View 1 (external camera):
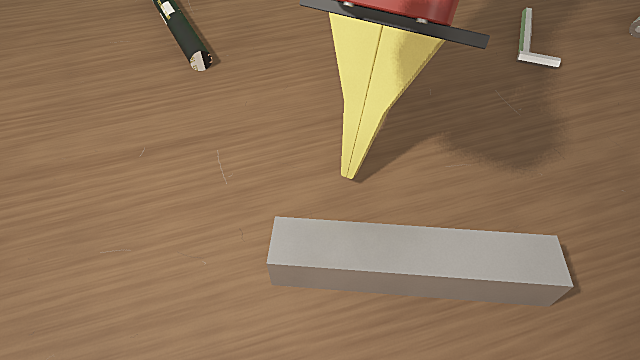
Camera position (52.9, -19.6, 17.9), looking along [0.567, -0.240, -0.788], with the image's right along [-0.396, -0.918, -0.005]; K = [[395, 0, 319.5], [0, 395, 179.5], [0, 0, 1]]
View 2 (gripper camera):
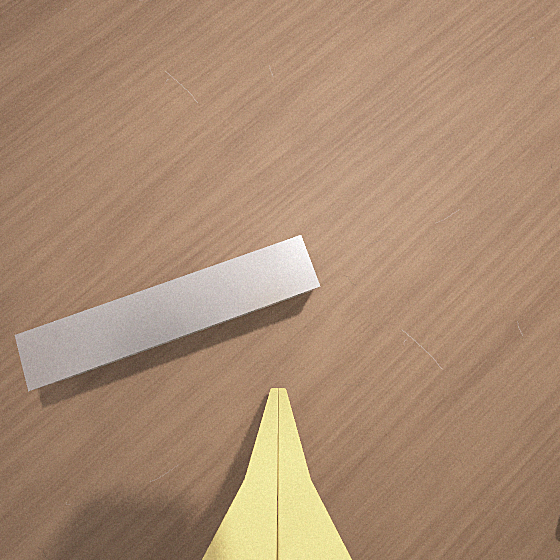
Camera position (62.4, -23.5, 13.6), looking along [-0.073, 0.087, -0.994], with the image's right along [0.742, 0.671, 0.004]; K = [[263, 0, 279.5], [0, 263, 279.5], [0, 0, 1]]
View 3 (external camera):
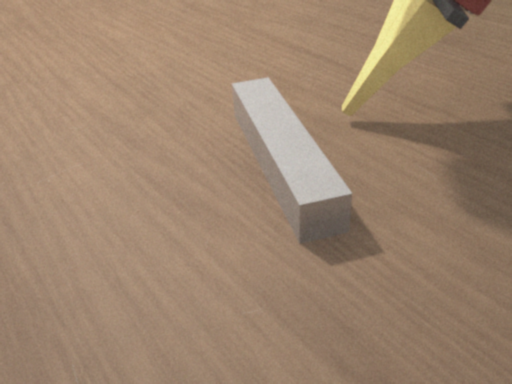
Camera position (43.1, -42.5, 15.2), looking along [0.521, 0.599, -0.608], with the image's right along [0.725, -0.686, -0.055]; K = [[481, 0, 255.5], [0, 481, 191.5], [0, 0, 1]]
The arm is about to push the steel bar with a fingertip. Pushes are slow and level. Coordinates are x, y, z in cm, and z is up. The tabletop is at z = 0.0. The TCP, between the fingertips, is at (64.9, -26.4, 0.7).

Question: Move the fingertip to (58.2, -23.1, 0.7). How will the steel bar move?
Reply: It slides, and turns counterclockwise by about 30° (seen from above).

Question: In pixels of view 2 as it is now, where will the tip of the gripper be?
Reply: (222, 248)

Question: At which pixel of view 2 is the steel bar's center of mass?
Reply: (179, 310)

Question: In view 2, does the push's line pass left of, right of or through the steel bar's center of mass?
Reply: Right of it
